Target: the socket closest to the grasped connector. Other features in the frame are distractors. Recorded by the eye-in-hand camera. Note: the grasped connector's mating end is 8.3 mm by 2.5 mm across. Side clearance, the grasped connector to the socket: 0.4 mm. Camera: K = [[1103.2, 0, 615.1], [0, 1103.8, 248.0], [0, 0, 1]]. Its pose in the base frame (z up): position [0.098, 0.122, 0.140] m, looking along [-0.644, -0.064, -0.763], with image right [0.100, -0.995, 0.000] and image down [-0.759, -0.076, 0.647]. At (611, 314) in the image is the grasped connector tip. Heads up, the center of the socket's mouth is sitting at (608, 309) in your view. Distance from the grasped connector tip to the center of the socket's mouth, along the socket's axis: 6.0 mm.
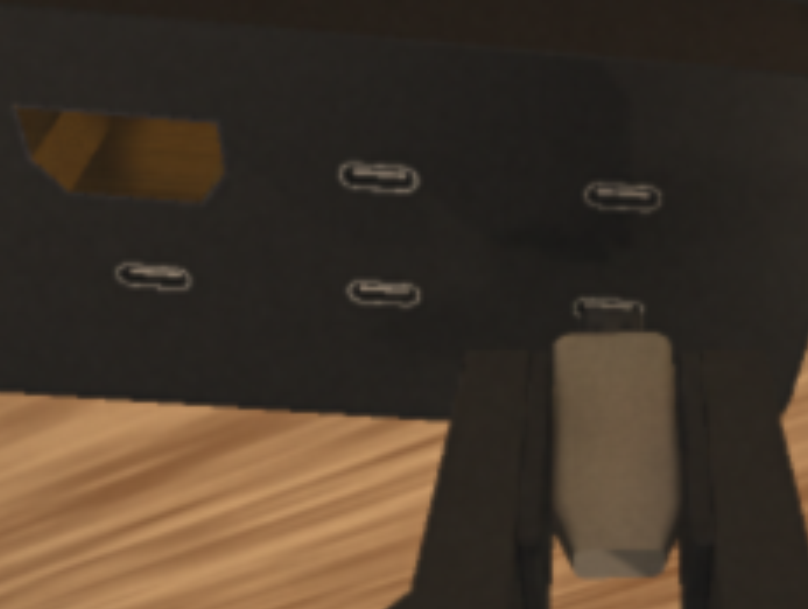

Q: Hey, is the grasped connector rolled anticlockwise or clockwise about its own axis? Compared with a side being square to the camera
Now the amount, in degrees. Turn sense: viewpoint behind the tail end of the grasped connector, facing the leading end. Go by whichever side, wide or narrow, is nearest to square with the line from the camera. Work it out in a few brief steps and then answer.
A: Across its leading end, its midline runs from (580, 315) to (642, 314)
Square to the camera, that would run from (580, 315) to (642, 313)
So it's rolled about 1° clockwise
Answer: 1° clockwise
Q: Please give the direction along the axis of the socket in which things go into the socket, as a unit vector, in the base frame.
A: [0.00, 0.00, -1.00]
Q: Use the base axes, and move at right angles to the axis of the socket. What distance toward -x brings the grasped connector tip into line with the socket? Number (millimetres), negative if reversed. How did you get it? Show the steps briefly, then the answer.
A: Move to the right ≈ -0.4 mm, along [0.09, -1.00, 0.00]
Move away from the viewer ≈ 4.8 mm, along [-1.00, -0.09, 0.00]
x: -0.4 × 0.09 + 4.8 × -1.0 = -4.8 mm
Answer: 4.8
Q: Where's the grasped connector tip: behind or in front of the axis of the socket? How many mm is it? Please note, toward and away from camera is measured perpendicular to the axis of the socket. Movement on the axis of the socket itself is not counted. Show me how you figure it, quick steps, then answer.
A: Leading end at (611, 314), socket at (608, 309)
Gap along the axis ≈ 6.0 mm
Pushed straight in, it lands at (611, 283)
Its miss has a component of 25.7 px toward the viewer
Scale that way ≈ 5.39 px/mm
Offset = 25.7 / 5.39 = 4.8 mm
Answer: 4.8 mm in front
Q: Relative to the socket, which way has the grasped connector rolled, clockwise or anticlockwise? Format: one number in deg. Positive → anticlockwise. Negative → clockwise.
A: 6
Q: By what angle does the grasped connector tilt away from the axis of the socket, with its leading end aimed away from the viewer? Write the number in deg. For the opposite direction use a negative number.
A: -2
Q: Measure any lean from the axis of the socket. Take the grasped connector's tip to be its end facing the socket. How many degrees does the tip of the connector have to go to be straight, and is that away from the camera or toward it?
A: 2°, away from the camera
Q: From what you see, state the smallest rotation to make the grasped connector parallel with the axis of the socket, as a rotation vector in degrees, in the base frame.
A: [-2, 2, 0]
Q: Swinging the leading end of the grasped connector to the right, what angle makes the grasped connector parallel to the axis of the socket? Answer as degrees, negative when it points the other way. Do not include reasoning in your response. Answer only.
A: 1
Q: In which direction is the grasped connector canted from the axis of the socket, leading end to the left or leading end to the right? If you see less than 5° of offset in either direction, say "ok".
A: ok
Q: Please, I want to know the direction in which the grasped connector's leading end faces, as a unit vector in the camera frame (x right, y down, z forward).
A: [-0.02, -0.68, 0.74]
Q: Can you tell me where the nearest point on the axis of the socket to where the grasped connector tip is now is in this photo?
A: (608, 340)
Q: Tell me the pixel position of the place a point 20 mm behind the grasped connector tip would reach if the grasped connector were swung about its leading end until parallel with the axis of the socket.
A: (610, 433)
